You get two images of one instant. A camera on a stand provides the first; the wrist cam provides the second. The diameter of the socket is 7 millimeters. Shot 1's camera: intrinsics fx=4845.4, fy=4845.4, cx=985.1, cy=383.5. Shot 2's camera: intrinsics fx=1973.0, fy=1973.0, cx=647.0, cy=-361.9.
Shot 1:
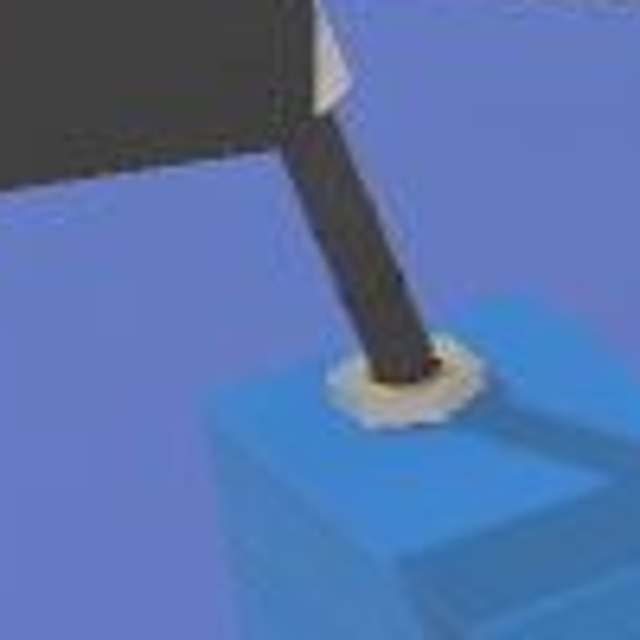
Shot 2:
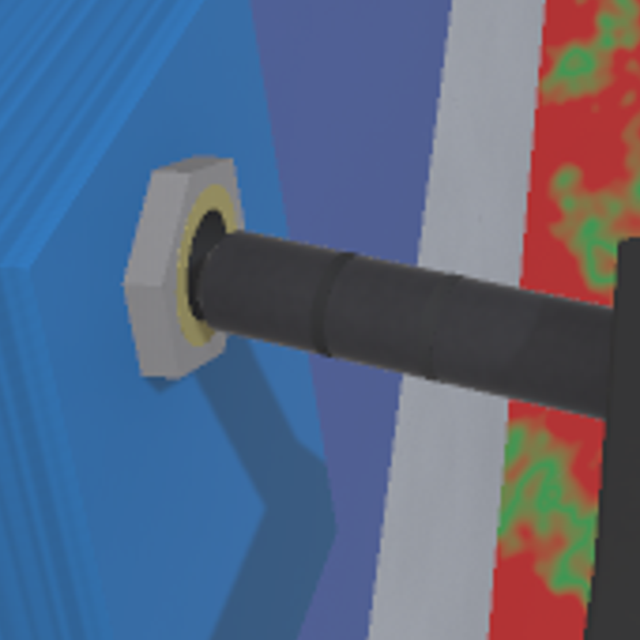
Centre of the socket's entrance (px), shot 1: [404, 369]
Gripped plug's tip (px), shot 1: [405, 366]
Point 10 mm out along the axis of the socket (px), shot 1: [389, 273]
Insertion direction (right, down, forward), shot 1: [0.08, 0.88, 0.46]
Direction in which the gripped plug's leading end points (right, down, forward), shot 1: [0.28, 0.80, 0.53]
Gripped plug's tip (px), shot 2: [217, 277]
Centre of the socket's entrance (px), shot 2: [207, 264]
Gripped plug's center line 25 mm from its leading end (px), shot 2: [567, 354]
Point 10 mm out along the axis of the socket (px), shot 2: [355, 273]
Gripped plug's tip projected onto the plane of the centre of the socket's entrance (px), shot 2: [208, 276]
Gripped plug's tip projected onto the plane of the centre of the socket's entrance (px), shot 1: [406, 372]
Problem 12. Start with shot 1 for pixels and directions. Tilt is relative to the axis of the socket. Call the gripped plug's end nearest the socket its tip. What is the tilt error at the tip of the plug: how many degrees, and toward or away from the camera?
4° away from the camera
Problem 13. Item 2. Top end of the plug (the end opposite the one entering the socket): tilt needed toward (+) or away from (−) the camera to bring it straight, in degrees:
-4°
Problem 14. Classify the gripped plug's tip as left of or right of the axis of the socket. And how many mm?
Right, 0.1 mm
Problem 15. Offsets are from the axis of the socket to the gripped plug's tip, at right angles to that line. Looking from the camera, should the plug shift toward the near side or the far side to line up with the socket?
Far side
